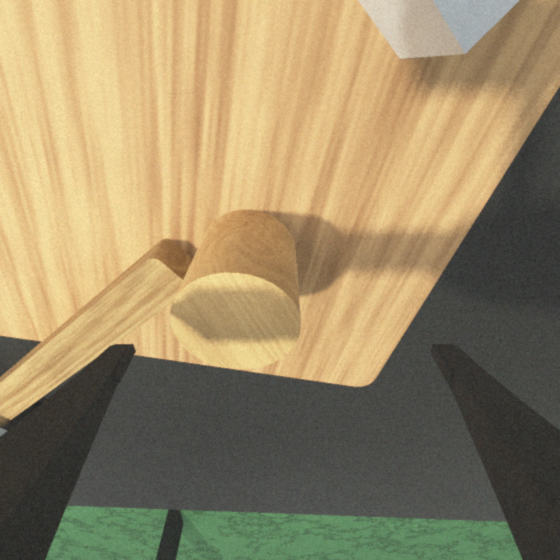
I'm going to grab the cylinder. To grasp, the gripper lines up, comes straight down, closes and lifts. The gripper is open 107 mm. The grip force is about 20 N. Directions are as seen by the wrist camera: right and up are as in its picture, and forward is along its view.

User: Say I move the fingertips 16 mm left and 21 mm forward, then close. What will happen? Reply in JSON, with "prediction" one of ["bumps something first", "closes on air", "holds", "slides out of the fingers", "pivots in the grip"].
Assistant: {"prediction": "closes on air"}

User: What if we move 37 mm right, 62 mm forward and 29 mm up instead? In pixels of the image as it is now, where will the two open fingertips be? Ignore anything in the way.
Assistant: (252, 271) and (442, 271)

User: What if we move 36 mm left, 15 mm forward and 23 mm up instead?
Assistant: (64, 284) and (324, 283)

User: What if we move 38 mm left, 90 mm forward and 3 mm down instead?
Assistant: (143, 320) and (305, 320)

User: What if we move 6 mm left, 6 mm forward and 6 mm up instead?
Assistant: (125, 328) and (407, 328)

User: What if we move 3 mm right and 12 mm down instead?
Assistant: (144, 380) and (440, 381)

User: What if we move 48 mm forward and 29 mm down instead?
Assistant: (179, 383) and (385, 383)

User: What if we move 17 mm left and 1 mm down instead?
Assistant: (88, 349) and (384, 349)

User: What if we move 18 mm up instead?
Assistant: (135, 298) and (431, 297)
